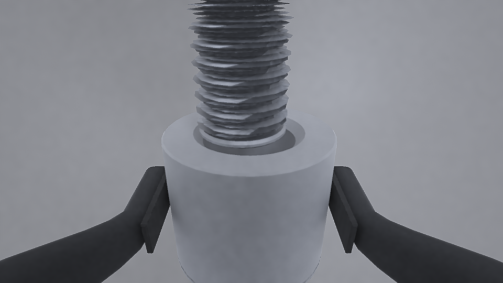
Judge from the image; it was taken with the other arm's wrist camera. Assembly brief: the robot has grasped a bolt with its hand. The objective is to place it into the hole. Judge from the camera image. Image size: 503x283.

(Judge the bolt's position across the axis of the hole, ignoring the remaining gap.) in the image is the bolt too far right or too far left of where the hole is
too far left

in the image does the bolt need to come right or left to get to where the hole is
right

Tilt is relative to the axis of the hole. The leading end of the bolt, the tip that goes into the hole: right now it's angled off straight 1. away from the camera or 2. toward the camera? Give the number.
1

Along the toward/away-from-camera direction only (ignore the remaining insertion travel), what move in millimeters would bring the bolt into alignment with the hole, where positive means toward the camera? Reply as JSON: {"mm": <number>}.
{"mm": -2}

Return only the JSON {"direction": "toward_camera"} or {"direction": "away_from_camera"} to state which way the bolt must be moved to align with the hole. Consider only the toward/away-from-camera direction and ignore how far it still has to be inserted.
{"direction": "away_from_camera"}
